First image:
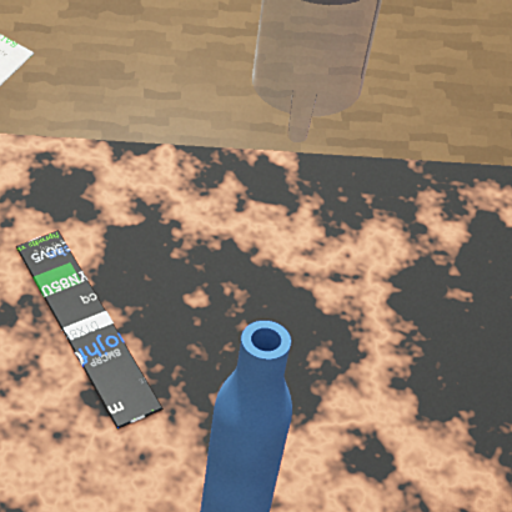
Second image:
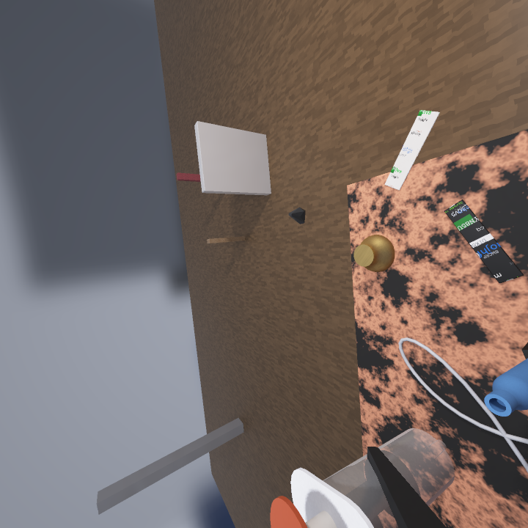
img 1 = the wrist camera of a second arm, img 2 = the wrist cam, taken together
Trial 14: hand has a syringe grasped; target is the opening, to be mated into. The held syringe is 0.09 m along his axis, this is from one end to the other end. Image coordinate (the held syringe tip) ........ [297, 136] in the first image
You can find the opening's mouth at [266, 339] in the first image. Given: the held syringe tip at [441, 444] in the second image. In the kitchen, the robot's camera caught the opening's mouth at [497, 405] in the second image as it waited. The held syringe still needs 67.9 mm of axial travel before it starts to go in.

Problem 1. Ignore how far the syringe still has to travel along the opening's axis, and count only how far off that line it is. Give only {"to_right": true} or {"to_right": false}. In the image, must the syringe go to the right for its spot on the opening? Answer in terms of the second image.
{"to_right": true}
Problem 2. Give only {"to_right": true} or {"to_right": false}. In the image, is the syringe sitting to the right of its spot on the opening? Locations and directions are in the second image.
{"to_right": false}
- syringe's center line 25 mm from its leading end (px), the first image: [315, 34]
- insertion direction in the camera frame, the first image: [0.02, 0.61, 0.79]
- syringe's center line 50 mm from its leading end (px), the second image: [376, 493]
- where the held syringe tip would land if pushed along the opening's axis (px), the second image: [494, 404]
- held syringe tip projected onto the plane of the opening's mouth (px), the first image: [260, 339]
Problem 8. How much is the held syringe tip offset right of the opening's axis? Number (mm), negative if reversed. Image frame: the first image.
-1.3
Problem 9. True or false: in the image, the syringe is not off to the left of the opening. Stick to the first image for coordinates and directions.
False
